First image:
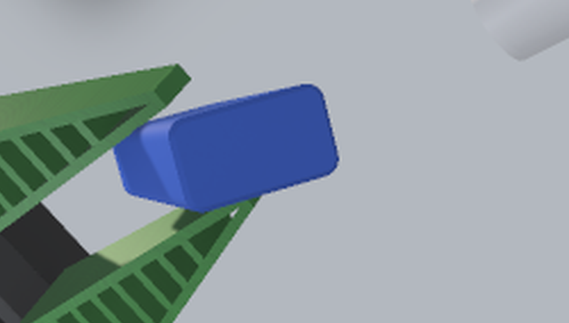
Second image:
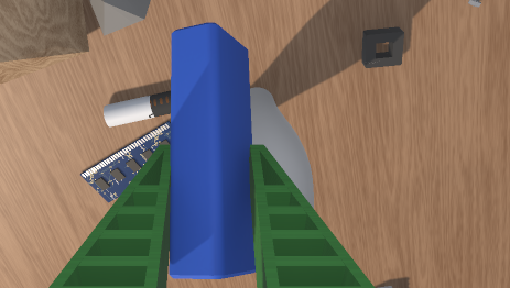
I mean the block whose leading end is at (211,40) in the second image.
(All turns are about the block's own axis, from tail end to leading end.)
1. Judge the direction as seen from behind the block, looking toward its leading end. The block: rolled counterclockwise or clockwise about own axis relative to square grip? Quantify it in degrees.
counterclockwise, 26 degrees

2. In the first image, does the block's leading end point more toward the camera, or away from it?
toward

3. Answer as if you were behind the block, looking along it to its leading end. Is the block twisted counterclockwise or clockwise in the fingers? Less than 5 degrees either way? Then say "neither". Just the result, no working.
counterclockwise
